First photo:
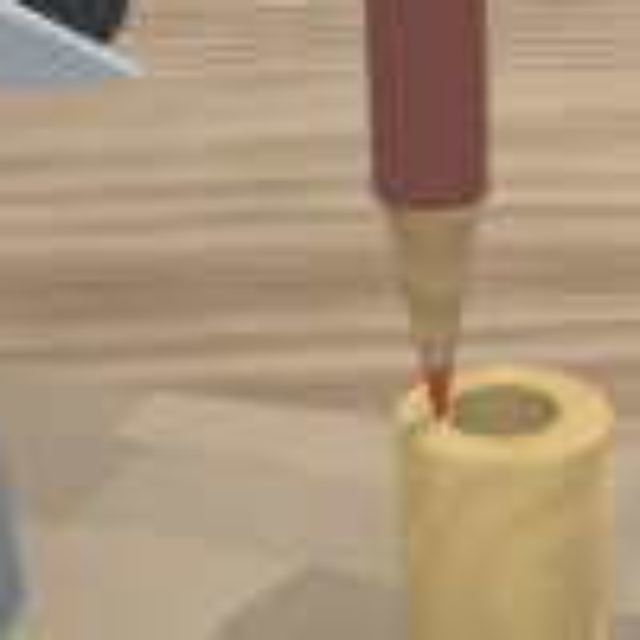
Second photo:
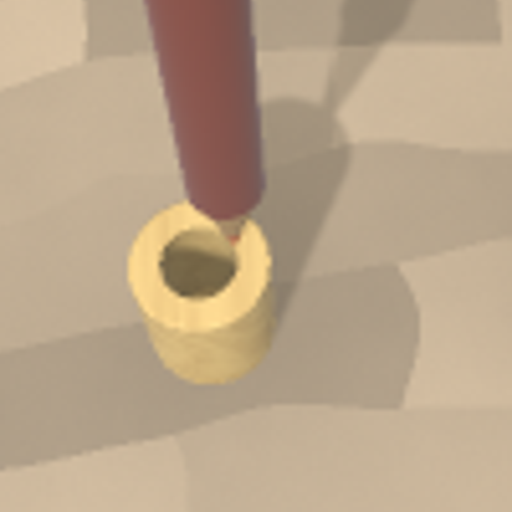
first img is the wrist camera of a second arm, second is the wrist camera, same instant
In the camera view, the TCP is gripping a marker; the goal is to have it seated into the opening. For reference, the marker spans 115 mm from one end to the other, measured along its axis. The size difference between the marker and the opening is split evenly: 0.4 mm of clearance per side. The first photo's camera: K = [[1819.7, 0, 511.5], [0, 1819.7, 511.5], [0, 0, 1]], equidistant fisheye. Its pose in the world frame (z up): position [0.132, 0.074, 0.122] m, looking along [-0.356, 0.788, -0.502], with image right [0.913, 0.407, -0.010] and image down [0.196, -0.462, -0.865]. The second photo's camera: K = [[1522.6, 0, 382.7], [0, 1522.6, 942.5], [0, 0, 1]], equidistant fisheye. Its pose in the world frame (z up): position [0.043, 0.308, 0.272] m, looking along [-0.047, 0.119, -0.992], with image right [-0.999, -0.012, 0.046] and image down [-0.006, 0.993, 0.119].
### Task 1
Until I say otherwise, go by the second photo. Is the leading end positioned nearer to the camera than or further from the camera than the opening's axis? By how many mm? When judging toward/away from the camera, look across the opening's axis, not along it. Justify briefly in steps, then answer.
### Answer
The second photo: leading end at (233, 241), opening at (198, 263)
The first photo: leading end at (439, 415), opening at (501, 411)
Let g be the gap along the axis, d the offset away from the second photo's camera, and s the offset to the right in the second photo
s ≈ 6.1 mm
In the second photo it looks 2.3 mm out along the axis: 0.33 g + 0.94 d - 0.03 s = 2.3
In the first photo it looks -0.4 mm out along the axis: 0.89 g - 0.44 d + 0.1 s = -0.4
Solving: g = 0.1 mm, d = 2.6 mm
So: further, 2.6 mm
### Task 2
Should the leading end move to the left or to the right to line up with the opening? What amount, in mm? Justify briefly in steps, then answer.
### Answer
Leading end at (233, 241), opening at (198, 263)
Gap along the axis ≈ 0.2 mm
Pushed straight in, it lands at (233, 241)
Its miss has a component of 38.4 px to the right
Scale that way ≈ 6.32 px/mm
Offset = 38.4 / 6.32 = 6.1 mm
So: left, 6.1 mm
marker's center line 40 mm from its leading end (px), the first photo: (426, 42)
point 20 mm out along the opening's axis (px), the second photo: (189, 220)
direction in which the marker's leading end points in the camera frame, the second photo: [-0.05, -0.11, 0.99]
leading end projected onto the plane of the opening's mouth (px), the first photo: (439, 416)
